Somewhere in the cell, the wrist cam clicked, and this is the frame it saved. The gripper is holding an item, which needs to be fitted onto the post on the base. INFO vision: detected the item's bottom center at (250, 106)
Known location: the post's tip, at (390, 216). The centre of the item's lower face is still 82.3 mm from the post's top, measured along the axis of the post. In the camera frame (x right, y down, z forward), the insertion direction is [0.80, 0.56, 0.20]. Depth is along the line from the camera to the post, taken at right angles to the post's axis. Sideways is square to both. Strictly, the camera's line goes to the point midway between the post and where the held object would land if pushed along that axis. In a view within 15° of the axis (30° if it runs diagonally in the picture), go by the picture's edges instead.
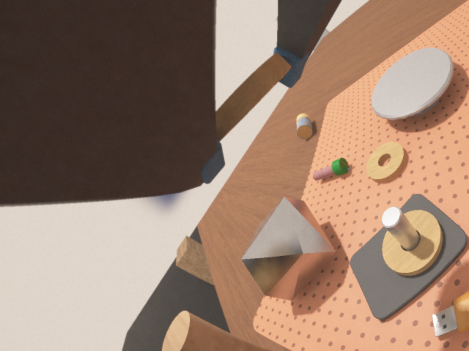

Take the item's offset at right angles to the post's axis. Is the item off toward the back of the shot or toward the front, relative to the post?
Toward the back
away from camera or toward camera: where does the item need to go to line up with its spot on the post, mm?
toward camera, 1 mm
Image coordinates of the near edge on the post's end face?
(396, 222)
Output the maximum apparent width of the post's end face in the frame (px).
21 px
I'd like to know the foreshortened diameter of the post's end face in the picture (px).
15 px
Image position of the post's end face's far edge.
(385, 210)
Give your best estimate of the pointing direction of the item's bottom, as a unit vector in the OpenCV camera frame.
[0.73, 0.65, 0.20]
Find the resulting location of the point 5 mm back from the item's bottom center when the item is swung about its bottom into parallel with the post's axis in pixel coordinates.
(238, 98)
